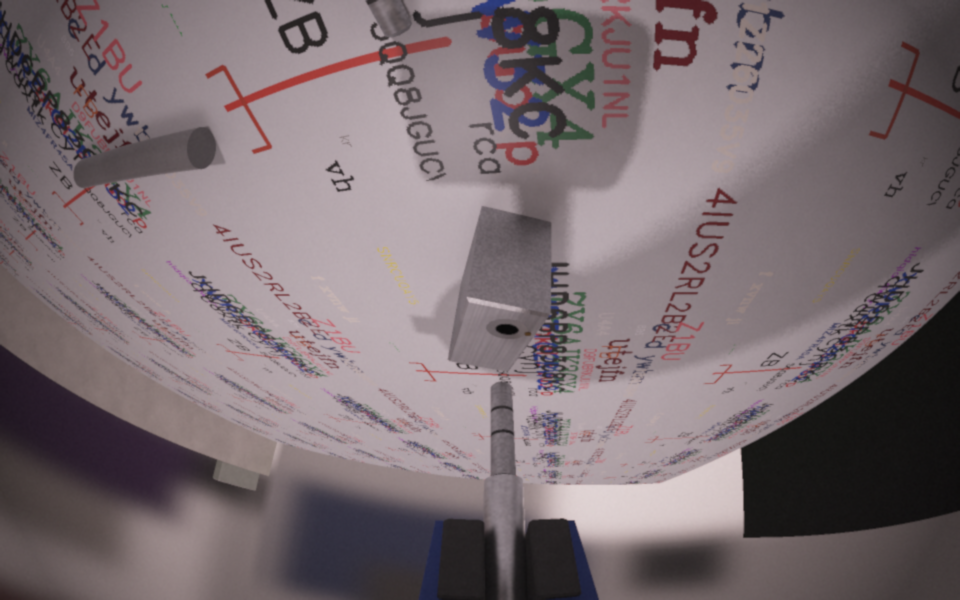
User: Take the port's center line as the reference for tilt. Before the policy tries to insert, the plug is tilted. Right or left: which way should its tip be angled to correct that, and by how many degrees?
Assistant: Right, 6 degrees
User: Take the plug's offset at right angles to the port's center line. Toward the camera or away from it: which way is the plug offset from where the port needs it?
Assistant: Away
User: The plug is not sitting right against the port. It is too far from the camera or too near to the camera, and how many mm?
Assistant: Too far from the camera, by 12.0 mm.
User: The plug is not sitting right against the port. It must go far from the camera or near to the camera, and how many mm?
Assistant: Near to the camera, by 12.0 mm.
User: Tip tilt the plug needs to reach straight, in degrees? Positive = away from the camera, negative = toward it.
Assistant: -17°
